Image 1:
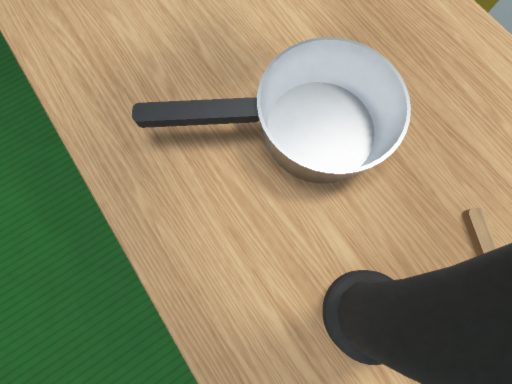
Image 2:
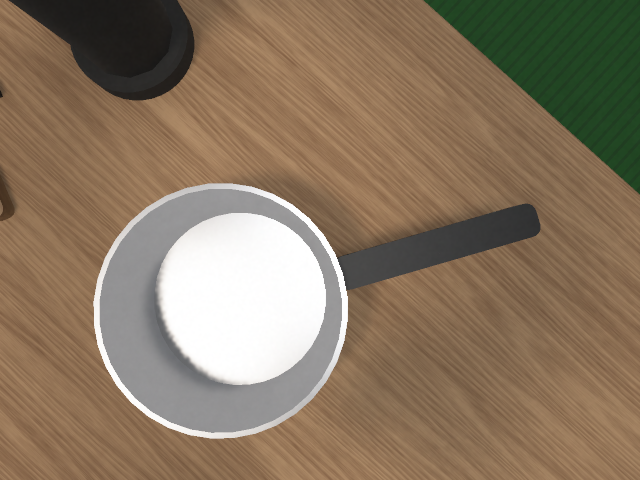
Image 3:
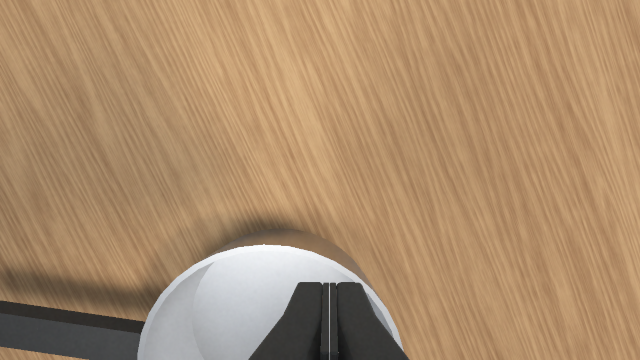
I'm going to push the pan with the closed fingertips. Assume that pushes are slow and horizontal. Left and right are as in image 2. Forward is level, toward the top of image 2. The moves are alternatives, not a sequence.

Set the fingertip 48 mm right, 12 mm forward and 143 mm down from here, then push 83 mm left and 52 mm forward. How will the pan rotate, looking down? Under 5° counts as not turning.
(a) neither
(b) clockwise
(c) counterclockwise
b

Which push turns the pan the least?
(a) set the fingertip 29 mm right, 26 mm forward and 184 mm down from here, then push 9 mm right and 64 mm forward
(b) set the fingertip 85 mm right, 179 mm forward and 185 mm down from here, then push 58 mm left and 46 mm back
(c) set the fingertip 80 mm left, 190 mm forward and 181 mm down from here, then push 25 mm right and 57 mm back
(b)

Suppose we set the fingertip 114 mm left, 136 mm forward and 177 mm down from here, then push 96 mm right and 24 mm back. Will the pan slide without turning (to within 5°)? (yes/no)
yes

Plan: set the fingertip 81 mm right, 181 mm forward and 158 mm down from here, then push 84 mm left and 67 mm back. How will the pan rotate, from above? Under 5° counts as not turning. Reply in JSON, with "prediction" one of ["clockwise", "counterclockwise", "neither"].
{"prediction": "neither"}

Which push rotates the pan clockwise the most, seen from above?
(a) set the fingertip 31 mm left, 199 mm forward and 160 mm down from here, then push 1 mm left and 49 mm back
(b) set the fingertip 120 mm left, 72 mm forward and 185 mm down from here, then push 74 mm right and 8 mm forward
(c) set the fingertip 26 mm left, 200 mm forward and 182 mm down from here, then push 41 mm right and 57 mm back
(c)
